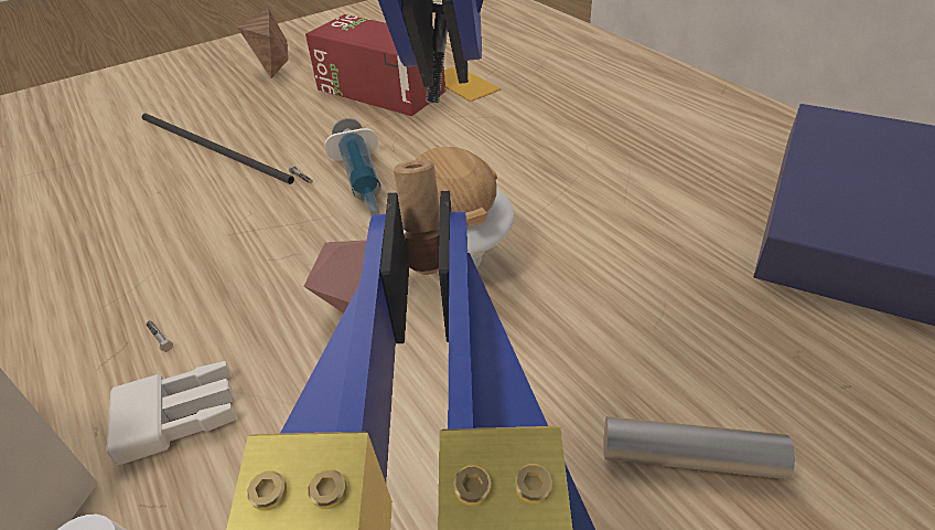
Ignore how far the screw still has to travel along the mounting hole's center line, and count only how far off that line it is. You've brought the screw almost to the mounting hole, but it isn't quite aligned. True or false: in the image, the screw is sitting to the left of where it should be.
False
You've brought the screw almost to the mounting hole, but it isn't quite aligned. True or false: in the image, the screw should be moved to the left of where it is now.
True
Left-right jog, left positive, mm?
5.7 mm
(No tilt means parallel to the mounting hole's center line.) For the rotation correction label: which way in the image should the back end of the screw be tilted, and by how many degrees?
Left, 14°
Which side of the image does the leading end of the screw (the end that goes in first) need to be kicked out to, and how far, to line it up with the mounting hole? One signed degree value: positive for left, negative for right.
-14°
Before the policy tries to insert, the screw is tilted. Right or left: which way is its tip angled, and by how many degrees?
Left, 14 degrees
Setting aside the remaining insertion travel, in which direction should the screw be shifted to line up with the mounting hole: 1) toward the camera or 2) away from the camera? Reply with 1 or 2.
1
